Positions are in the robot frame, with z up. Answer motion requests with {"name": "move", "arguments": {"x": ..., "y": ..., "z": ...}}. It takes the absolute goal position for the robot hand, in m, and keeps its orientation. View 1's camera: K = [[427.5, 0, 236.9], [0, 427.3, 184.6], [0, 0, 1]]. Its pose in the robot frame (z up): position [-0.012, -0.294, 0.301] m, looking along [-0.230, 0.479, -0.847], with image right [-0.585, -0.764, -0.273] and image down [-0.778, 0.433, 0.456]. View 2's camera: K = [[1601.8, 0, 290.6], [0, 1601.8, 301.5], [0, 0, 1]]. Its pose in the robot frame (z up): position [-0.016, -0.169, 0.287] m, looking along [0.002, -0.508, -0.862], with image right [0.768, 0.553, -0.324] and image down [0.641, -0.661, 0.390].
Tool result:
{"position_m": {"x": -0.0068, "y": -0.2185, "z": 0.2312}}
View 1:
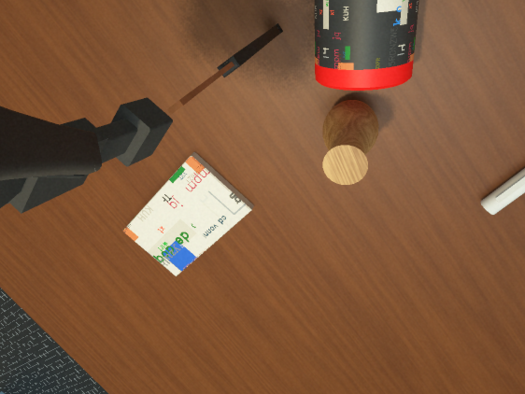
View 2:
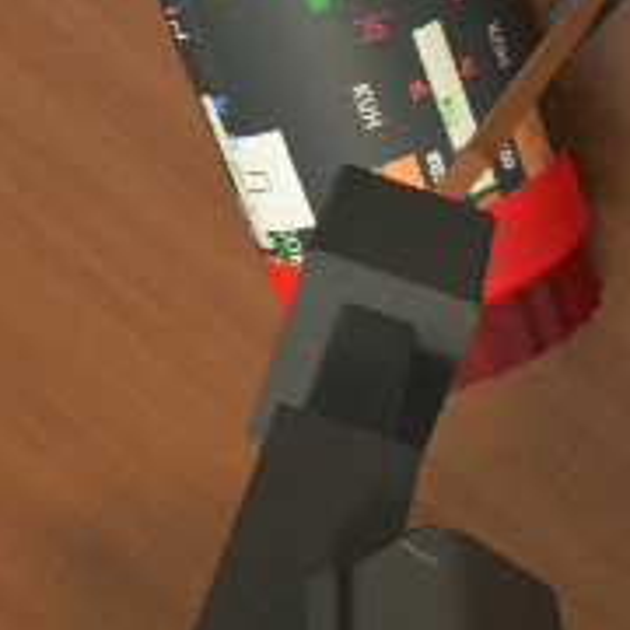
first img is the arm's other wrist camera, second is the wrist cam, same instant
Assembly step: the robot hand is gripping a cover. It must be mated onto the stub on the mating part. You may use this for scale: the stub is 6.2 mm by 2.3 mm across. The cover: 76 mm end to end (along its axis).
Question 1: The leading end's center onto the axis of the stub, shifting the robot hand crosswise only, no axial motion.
{"name": "move", "arguments": {"x": -0.0068, "y": -0.2185, "z": 0.2312}}
